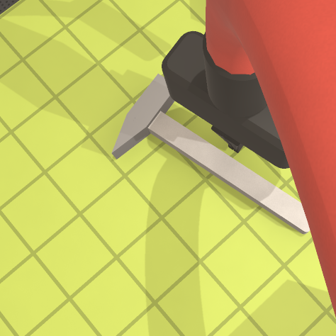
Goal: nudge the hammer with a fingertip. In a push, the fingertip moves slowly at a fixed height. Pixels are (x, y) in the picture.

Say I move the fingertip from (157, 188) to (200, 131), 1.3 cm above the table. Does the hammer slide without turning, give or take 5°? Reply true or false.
false
